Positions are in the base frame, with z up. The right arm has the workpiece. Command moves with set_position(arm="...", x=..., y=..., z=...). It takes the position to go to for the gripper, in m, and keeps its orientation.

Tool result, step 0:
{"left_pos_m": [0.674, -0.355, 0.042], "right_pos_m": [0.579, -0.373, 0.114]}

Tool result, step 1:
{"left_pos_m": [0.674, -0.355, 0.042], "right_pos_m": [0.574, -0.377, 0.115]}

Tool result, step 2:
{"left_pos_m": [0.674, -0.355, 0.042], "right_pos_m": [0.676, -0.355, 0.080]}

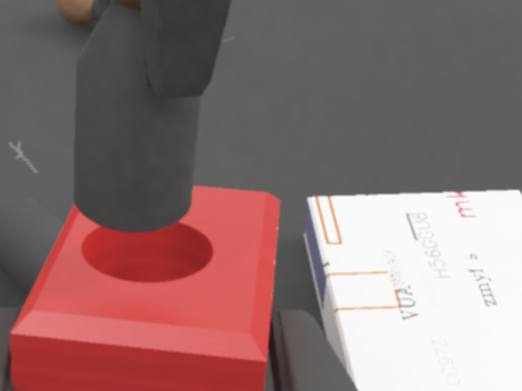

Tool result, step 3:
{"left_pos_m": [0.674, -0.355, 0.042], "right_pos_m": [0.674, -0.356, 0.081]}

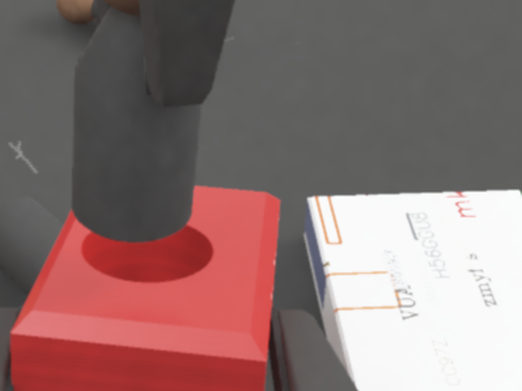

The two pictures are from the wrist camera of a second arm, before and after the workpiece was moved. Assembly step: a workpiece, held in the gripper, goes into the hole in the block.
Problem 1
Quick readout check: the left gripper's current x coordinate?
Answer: 0.674
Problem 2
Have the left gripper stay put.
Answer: set_position(arm="left", x=0.674, y=-0.355, z=0.042)
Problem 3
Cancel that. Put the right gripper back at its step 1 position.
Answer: set_position(arm="right", x=0.574, y=-0.377, z=0.115)
